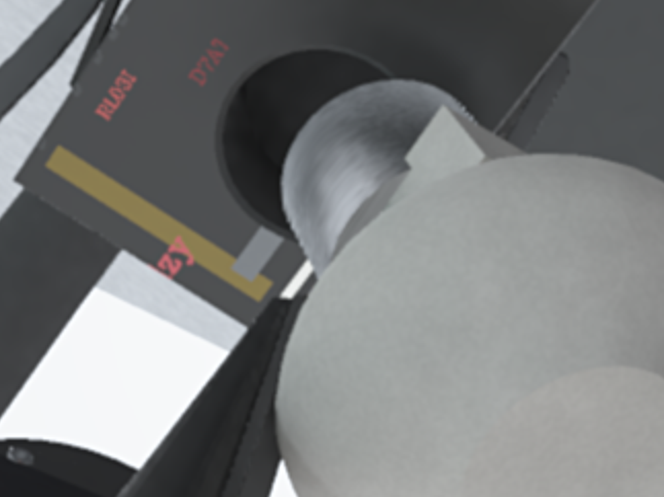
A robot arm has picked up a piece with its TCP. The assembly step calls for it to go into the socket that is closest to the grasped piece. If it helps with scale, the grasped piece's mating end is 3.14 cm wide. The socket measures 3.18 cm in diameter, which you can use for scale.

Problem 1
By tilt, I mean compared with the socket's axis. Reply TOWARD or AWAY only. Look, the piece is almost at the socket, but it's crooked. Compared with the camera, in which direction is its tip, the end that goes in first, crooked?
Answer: TOWARD

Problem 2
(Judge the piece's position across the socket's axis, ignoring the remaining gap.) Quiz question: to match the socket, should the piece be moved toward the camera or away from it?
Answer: Away from it

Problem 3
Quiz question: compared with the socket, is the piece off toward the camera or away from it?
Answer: Toward it

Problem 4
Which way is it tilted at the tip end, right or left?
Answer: left

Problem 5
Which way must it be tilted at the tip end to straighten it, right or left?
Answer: right

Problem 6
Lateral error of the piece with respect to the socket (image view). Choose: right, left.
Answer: Right
